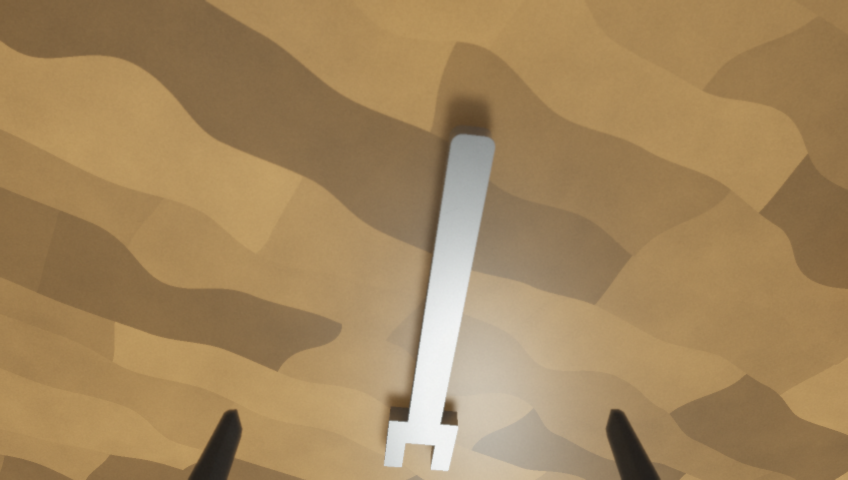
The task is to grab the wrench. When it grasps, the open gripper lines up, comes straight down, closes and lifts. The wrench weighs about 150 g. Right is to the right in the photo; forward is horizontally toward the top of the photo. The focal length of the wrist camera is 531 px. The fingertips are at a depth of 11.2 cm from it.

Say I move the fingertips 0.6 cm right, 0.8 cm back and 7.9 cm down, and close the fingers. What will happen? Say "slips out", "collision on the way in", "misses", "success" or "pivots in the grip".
success

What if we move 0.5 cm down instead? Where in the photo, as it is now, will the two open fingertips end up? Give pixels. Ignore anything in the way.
[246, 401] and [601, 400]

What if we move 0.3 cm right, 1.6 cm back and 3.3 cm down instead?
[294, 361] and [572, 361]

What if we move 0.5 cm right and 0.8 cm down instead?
[274, 390] and [621, 389]
